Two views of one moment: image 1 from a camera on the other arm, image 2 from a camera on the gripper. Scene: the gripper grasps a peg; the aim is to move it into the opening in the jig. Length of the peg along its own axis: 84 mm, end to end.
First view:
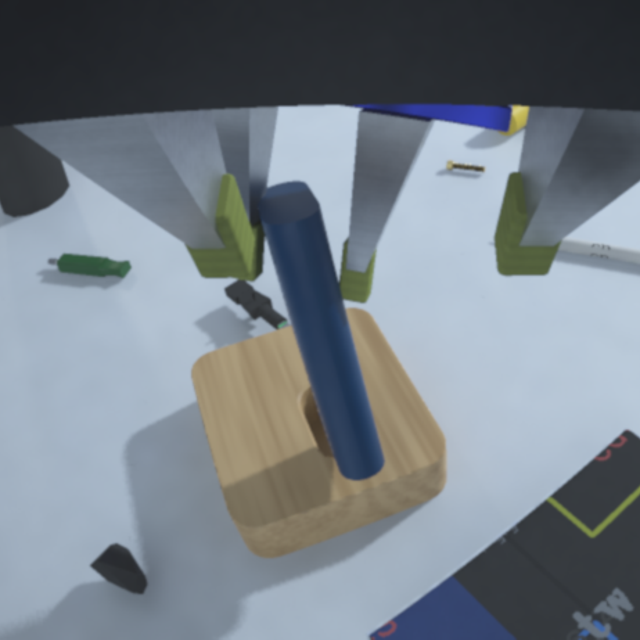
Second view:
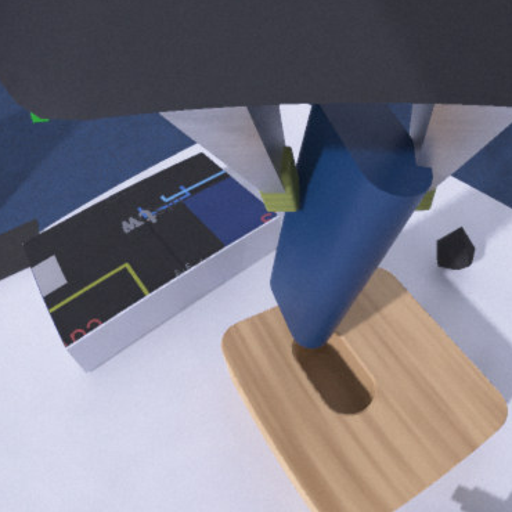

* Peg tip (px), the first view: [354, 445]
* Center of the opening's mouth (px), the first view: [333, 416]
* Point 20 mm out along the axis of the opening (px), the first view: [325, 379]
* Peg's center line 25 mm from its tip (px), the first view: [336, 385]
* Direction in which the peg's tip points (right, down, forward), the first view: [0.16, 0.88, 0.45]
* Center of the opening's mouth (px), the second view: [333, 368]
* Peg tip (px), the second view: [300, 306]
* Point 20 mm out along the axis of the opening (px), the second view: [338, 340]
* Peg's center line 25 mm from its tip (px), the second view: [312, 274]
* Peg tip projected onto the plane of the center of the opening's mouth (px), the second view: [299, 321]
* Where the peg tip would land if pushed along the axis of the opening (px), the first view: [357, 464]
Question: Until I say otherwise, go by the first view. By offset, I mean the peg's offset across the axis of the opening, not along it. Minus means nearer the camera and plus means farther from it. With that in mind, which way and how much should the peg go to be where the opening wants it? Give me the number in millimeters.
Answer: +22.1 mm
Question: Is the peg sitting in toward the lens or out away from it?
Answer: in
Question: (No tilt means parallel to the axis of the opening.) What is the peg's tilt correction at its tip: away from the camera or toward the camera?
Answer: The tip needs 13.0° away from the camera.
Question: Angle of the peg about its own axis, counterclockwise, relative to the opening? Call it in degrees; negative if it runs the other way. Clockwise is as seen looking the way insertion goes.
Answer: -4.1
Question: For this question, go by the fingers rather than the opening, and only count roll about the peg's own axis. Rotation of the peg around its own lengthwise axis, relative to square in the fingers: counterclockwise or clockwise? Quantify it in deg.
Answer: 27.8° counterclockwise
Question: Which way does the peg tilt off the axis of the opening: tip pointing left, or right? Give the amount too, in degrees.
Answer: 4.1° right
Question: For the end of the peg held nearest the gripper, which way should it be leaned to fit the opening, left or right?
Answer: right
